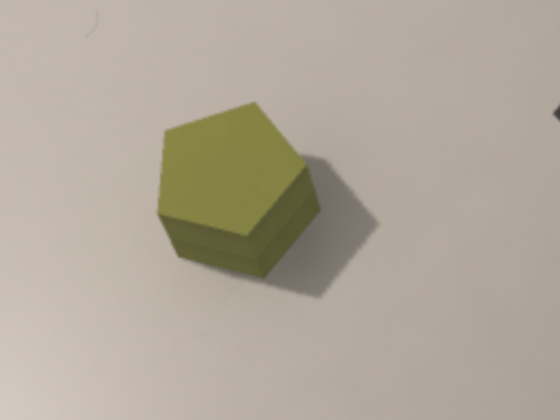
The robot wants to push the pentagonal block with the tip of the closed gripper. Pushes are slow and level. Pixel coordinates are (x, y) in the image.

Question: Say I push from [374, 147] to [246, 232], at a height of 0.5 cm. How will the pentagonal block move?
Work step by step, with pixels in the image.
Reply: In the image, it goes mostly left.
The center of mass is at [235, 191]. Projected to the push's height, it's at [241, 207].
The push's line passes below the center of mass.
Pushing left, below the center of mass, turns it clockwise.
Answer: It slides, and turns clockwise by about 40° (seen from above).
